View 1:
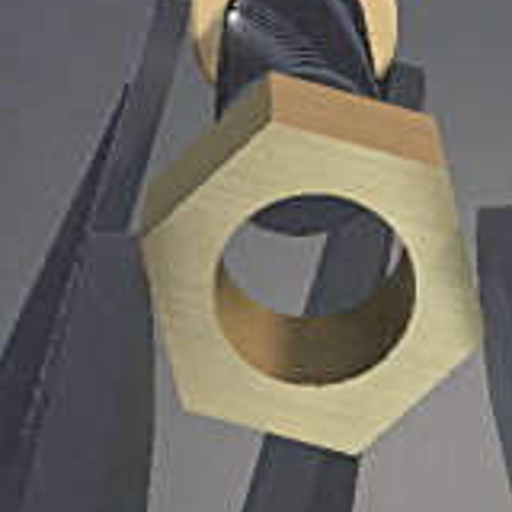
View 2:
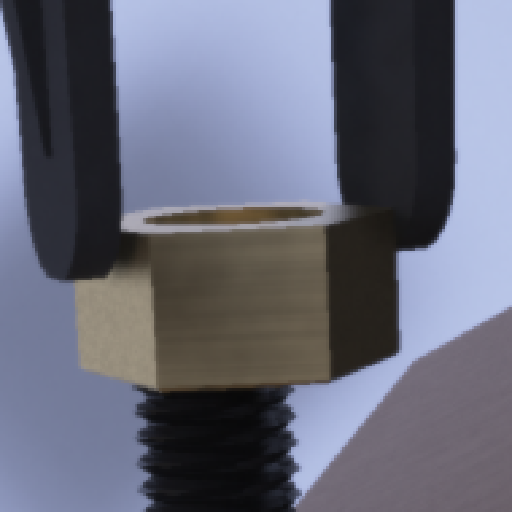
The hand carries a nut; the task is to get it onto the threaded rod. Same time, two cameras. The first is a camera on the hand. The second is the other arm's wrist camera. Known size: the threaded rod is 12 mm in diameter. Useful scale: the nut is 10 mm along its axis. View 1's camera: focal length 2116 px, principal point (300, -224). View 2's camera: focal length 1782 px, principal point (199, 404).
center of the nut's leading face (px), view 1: (310, 227)
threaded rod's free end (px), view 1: (300, 153)
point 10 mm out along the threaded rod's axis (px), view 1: (303, 202)
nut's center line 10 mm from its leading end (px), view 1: (314, 289)
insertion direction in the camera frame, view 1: [-0.02, -0.12, 0.99]
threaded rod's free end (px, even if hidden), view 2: (211, 365)
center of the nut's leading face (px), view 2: (240, 363)
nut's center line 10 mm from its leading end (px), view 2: (233, 219)
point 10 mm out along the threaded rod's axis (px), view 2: (202, 226)
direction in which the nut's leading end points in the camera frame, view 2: [0.05, 0.98, 0.19]
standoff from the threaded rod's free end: 1 mm
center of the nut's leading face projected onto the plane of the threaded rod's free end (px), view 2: (240, 372)
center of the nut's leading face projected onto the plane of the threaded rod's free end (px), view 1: (310, 224)
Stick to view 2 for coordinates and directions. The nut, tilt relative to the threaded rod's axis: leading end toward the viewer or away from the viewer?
away
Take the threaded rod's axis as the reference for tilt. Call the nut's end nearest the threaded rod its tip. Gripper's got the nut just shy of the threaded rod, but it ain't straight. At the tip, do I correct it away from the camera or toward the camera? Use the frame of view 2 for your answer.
Toward
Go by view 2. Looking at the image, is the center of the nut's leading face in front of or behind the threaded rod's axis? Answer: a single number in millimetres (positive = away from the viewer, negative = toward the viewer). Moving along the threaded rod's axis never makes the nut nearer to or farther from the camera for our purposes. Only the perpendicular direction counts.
-4
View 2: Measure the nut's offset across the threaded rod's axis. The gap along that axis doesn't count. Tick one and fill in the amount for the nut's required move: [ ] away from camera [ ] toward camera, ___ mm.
Away from camera, 4 mm
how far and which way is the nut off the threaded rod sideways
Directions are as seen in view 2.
2 mm right
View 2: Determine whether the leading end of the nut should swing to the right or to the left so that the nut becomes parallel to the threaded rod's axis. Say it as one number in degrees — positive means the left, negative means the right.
-1
